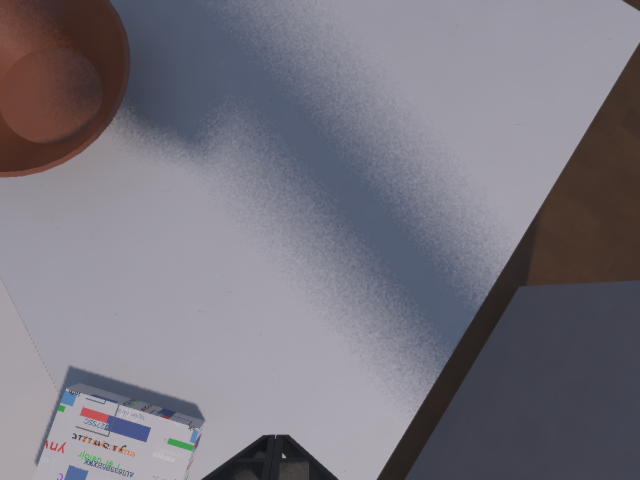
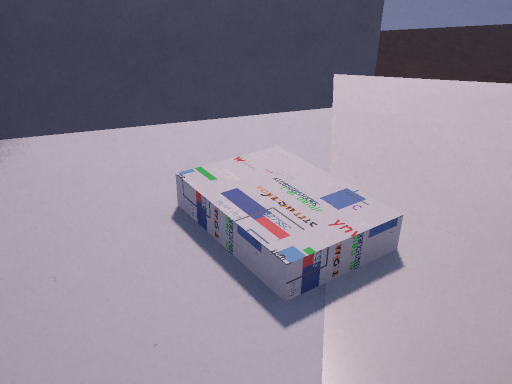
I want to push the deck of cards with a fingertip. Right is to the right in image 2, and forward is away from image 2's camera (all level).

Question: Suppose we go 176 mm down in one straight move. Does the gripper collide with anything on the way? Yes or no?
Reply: No
